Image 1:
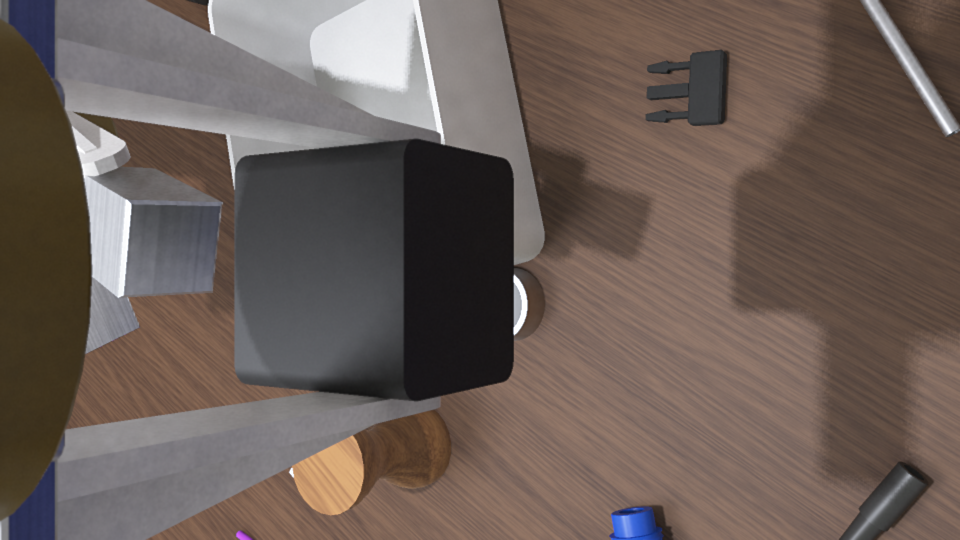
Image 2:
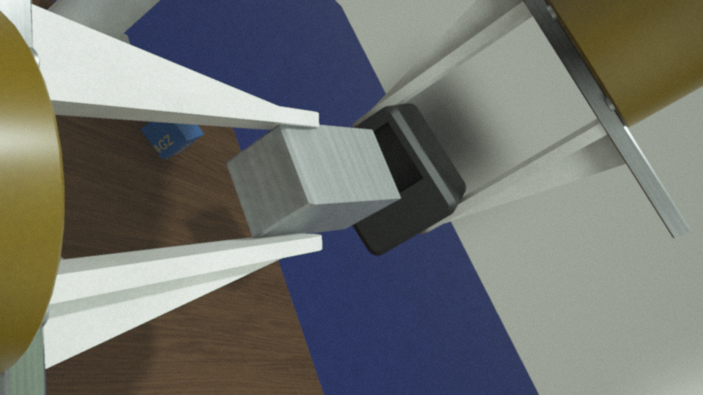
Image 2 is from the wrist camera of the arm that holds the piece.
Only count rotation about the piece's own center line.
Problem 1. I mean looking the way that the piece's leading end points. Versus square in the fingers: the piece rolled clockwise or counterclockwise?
Counterclockwise
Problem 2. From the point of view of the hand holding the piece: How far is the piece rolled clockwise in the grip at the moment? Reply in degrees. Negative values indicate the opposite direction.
-25
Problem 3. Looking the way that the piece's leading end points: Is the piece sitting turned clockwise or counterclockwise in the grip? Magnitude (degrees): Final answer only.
25 degrees counterclockwise
